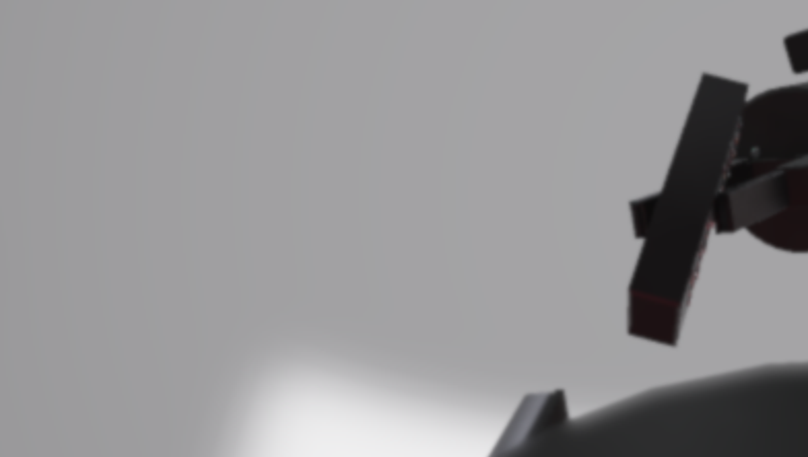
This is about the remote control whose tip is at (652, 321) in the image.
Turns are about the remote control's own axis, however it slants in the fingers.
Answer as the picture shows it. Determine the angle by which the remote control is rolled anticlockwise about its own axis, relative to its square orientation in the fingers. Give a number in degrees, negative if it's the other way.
-31
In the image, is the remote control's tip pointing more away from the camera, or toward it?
toward
